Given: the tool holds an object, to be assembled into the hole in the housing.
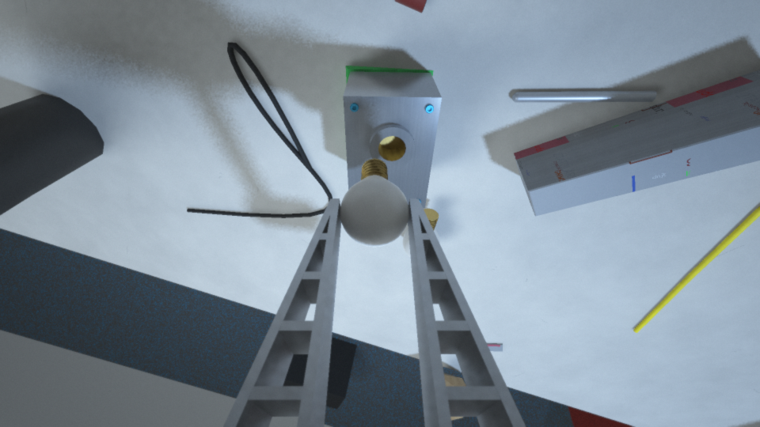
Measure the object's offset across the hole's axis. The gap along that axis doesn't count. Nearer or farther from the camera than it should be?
farther
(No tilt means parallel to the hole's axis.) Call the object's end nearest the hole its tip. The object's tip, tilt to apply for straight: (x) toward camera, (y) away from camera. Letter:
y
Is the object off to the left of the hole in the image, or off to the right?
It's off to the left.
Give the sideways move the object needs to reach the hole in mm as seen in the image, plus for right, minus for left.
+10 mm
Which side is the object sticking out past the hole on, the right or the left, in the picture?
left
